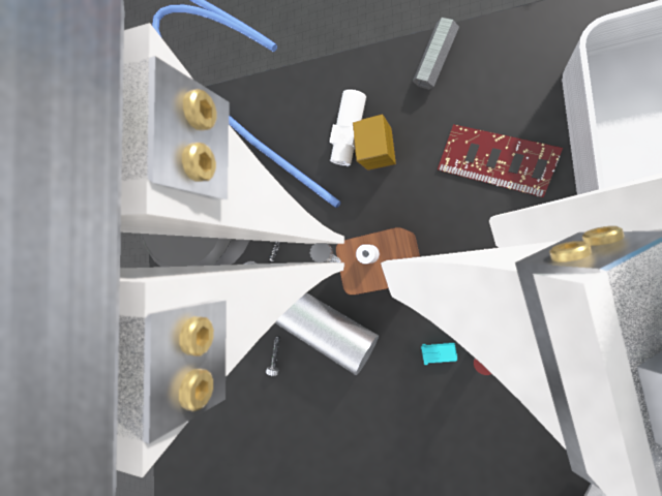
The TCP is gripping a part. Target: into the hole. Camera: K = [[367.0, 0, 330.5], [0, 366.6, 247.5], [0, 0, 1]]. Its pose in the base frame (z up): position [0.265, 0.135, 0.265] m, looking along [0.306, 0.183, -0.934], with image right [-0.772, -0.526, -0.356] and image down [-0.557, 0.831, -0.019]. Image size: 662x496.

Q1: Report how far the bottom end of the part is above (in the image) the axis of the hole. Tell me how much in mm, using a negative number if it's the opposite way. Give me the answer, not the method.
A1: -4.0
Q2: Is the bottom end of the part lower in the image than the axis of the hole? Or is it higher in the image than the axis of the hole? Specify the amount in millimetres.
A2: lower, 4.0 mm
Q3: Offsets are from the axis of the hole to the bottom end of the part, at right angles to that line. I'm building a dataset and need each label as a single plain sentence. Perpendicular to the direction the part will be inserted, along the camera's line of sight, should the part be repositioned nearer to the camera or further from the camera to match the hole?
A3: It should be repositioned nearer to the camera.
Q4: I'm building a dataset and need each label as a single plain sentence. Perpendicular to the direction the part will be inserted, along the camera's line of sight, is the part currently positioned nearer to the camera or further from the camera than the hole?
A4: It is positioned further from the camera.
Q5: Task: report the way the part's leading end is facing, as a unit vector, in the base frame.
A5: [-0.01, 0.18, -0.98]
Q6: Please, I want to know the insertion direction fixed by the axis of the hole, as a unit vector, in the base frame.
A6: [0.00, 0.00, -1.00]
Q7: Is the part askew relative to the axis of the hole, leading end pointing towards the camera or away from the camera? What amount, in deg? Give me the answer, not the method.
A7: away, 5.8°
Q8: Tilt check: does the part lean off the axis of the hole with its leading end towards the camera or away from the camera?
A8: away
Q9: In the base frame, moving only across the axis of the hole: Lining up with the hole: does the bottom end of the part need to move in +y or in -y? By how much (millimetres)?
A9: -y, 5.8 mm
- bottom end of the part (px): (337, 261)
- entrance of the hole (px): (365, 254)
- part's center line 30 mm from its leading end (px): (320, 252)
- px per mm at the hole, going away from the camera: 1.6
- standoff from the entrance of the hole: 37.9 mm
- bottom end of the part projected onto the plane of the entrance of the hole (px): (358, 260)
